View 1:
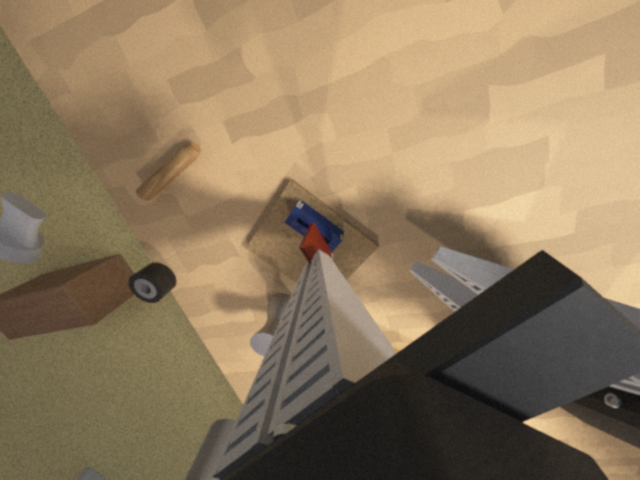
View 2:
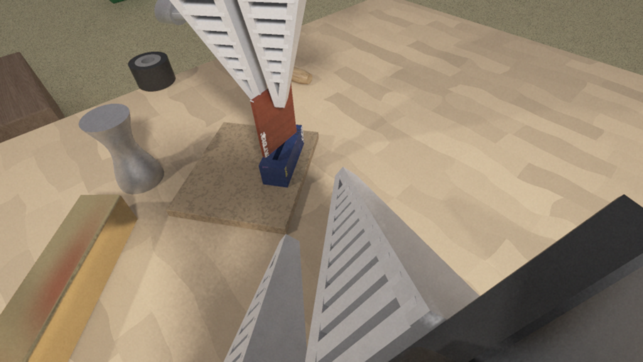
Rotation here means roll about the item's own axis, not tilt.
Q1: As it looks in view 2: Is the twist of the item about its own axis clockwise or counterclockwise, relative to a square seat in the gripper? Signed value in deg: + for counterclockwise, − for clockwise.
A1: -24

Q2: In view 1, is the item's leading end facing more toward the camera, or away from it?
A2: Away

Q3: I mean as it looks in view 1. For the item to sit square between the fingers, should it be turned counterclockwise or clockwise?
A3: Counterclockwise

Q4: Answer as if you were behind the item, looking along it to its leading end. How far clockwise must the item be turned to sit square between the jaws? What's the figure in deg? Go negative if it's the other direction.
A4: -24
